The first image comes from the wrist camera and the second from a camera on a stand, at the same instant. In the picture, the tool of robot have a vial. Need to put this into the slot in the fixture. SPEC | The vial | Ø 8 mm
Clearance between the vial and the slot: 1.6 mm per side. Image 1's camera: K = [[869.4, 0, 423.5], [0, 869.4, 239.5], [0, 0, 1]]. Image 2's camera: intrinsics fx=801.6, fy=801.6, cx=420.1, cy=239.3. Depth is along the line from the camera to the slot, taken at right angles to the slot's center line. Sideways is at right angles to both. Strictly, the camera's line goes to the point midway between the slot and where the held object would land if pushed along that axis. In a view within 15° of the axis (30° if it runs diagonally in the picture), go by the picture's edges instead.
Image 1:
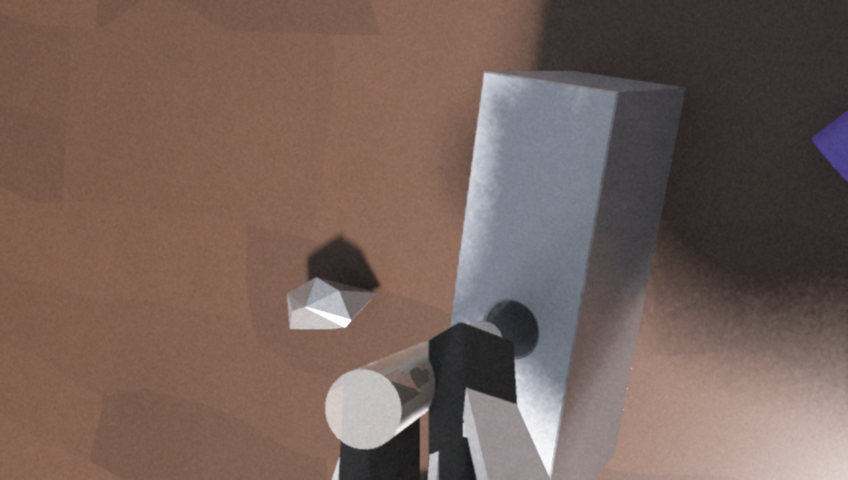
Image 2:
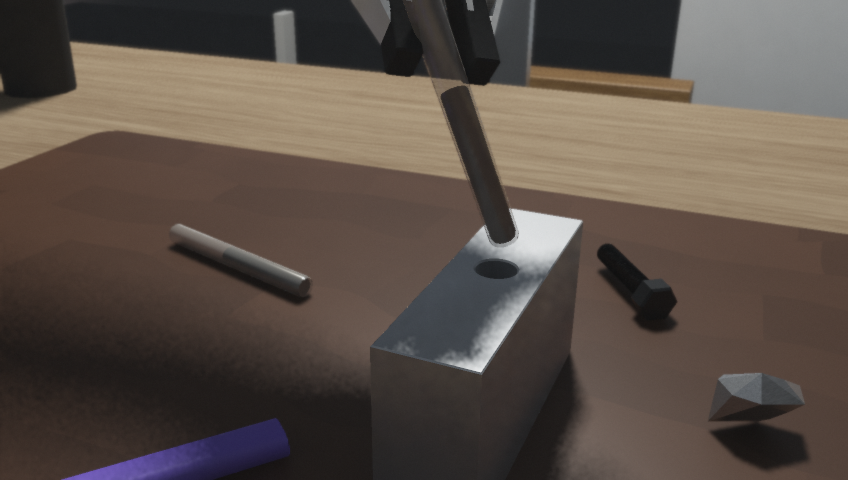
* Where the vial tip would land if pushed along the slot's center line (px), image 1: (502, 330)
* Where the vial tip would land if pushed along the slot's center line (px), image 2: (503, 268)
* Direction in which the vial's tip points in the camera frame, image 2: [0.33, 0.80, 0.50]
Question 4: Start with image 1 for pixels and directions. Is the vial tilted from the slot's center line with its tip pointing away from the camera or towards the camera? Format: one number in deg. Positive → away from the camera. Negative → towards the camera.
21
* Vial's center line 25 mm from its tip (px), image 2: (476, 156)
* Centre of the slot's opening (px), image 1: (510, 329)
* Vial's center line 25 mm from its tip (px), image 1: (457, 356)
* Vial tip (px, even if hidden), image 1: (482, 341)
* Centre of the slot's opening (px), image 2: (496, 268)
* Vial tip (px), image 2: (504, 239)
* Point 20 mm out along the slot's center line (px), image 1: (461, 358)
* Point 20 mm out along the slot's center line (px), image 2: (499, 197)
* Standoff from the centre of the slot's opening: 0.0085 m
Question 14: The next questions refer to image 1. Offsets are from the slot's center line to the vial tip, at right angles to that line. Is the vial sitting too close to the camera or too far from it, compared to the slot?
Too far
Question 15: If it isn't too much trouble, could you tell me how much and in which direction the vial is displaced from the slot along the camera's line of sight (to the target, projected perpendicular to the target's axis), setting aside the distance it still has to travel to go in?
1.7 mm away from the camera
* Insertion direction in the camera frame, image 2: [-0.01, 0.91, 0.42]
